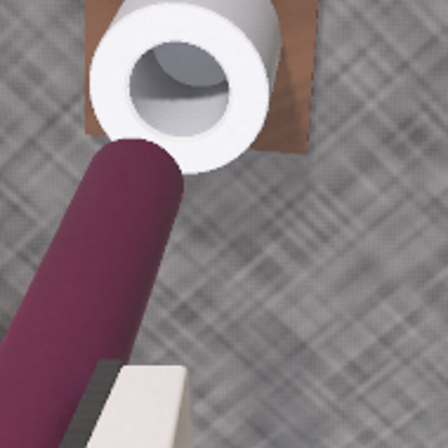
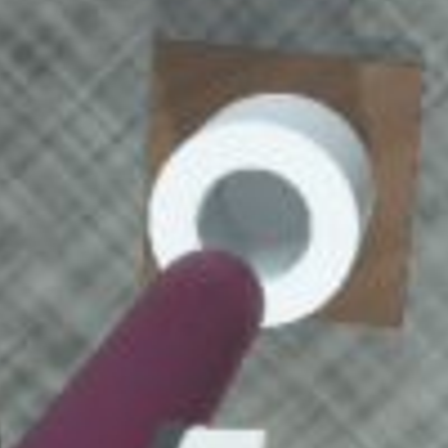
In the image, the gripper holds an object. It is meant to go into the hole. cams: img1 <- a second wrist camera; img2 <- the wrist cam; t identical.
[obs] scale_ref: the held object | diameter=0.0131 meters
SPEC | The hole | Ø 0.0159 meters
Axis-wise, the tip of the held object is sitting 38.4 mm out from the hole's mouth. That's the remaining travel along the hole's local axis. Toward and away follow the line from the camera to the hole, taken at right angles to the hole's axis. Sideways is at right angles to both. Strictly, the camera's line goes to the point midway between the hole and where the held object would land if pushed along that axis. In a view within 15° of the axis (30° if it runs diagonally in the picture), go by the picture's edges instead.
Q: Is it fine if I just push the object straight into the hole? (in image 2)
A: Yes. It's lined up and straight, so push it straight in.
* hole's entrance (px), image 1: x=178, y=91
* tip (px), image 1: x=135, y=183
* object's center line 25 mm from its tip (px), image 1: x=101, y=266
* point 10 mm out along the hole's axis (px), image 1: x=169, y=114
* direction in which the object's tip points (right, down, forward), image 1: [0.02, -0.47, 0.88]
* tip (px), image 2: x=209, y=303
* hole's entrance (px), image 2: x=253, y=226
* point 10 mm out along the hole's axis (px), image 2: x=241, y=242
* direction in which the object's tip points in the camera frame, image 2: [0.02, -0.28, 0.96]
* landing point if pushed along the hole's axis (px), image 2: x=257, y=232
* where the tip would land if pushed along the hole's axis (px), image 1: x=174, y=86
